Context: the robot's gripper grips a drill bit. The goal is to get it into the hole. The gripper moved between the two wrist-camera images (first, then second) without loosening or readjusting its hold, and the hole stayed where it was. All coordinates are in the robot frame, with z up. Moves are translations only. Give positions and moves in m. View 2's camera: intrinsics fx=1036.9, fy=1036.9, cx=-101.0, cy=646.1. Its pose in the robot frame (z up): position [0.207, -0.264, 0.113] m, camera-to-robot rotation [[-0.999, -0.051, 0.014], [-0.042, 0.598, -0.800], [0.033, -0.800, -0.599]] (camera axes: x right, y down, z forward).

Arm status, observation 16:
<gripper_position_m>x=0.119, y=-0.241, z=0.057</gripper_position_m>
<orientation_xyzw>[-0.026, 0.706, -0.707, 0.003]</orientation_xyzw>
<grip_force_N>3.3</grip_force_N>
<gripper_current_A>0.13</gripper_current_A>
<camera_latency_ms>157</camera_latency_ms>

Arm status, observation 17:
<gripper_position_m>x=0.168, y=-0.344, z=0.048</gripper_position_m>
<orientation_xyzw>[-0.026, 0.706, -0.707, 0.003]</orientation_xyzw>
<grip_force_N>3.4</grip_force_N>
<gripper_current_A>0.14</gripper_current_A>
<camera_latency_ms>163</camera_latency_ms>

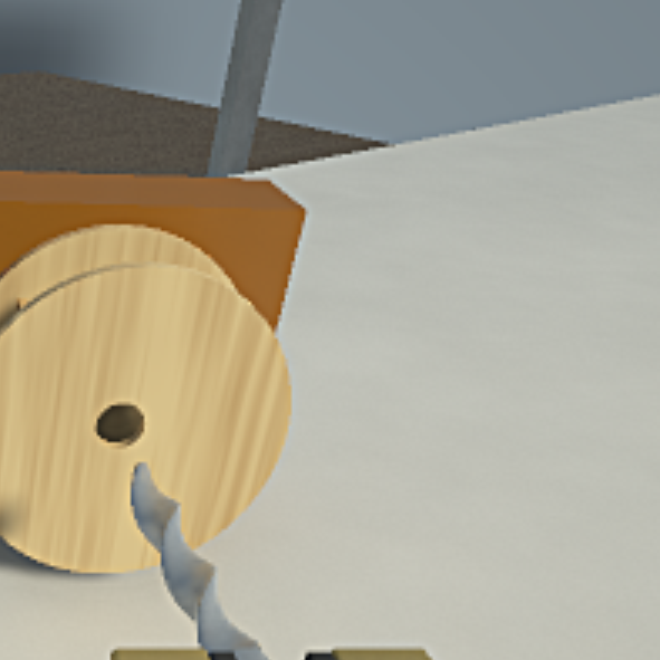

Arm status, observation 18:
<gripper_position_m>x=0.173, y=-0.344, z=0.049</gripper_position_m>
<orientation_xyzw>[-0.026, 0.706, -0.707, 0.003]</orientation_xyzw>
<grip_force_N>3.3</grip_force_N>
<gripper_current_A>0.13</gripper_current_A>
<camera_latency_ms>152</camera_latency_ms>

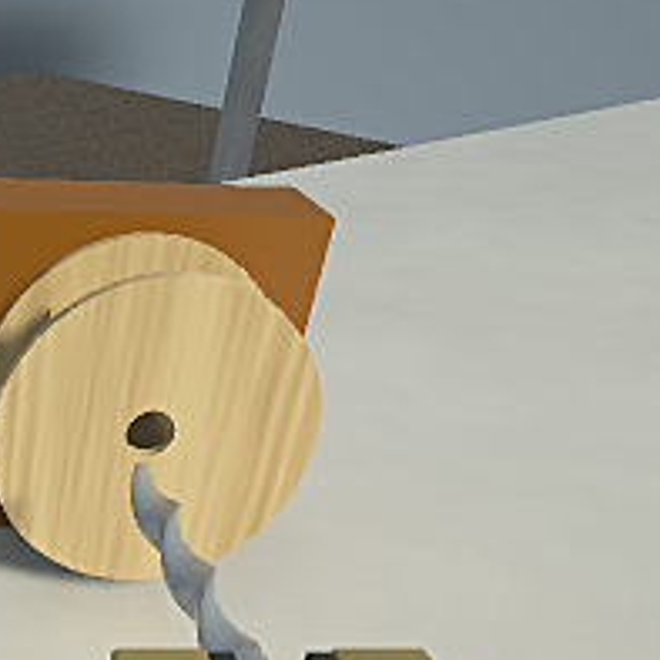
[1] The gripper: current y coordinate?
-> -0.344 m

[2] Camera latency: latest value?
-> 152 ms

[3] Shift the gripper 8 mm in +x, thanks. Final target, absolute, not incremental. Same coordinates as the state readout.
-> x=0.181, y=-0.344, z=0.049
